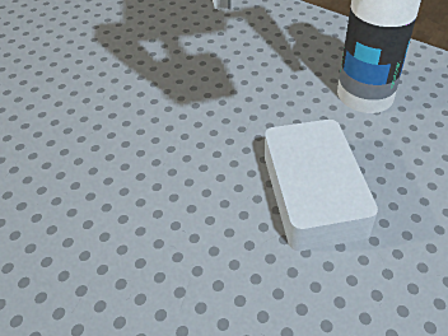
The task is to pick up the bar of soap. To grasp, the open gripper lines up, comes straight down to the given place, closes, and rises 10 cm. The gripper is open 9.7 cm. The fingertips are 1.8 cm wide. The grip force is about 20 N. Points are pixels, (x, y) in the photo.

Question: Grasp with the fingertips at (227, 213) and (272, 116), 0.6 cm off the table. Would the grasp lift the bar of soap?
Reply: No
